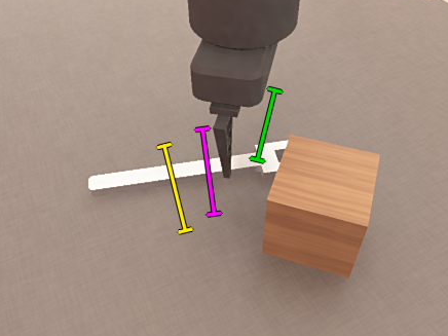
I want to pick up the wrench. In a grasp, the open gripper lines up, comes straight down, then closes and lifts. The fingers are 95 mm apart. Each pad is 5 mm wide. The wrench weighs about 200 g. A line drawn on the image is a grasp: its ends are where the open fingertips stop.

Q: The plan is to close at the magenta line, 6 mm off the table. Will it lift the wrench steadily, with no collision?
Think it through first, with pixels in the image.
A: Open fingertips: [202, 129] and [214, 214]
Way in: clear.
The fingers overlap it by 3 mm from their tips.
Width at the pads: 14 mm
Once gripped, the pads press on it head-on.
Weight: about 200 g
Center of mass: [205, 169], 2 mm horizontally from the middle of where it's gripped
The pads can hold that.
Answer: Yes.
